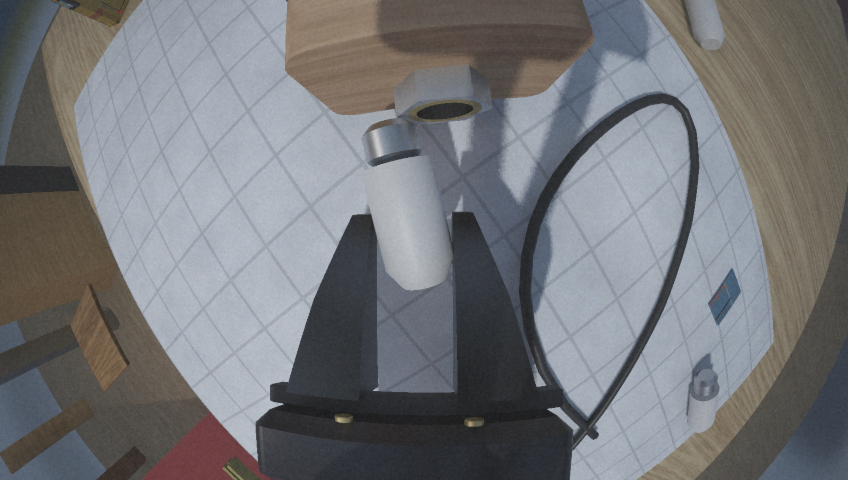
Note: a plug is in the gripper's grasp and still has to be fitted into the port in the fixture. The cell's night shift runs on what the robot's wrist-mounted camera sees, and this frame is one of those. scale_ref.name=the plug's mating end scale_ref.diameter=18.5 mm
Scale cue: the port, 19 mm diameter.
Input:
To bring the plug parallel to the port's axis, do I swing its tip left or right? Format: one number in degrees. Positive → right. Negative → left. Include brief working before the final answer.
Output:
Tip at [387, 124]
50 mm back along its center line: [422, 271]
If it were straight, that would be at [404, 274]
The difference has a component of 17.6 px right
At about 3.0 px/mm, that's 17.6 / 3.0 = 5.9 mm
Its tail end leans asin(5.9 / 50) = 7° that way, so its tip points left
Answer: 7

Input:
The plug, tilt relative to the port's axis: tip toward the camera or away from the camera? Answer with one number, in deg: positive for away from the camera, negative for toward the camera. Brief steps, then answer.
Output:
If it were straight, the plug would be seen about 75° from end-on
It's seen about 76° from end-on
Its tail end leans 76 - 75 = 1° away from the camera, so its tip points toward the camera
Answer: -1

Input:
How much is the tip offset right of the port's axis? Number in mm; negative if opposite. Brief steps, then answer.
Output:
Tip at [387, 124], port at [444, 111]
Gap along the axis ≈ 2.3 mm
Pushed straight in, it lands at [386, 118]
Its miss has a component of 59.1 px left
Scale that way ≈ 3.05 px/mm
Offset = 59.1 / 3.05 = 19.4 mm
Answer: -19.4

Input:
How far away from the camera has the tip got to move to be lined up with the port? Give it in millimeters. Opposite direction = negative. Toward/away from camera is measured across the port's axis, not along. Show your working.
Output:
Tip at [387, 124], port at [444, 111]
Gap along the axis ≈ 2.3 mm
Pushed straight in, it lands at [386, 118]
Its miss has a component of 0.4 px toward the camera
Scale that way ≈ 0.84 px/mm
Offset = 0.4 / 0.84 = 0.5 mm
Answer: 0.5
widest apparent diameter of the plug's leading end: 39 px
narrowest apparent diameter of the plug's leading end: 10 px
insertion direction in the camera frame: [-0.12, -0.99, -0.11]
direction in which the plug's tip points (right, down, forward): [-0.23, -0.96, -0.14]
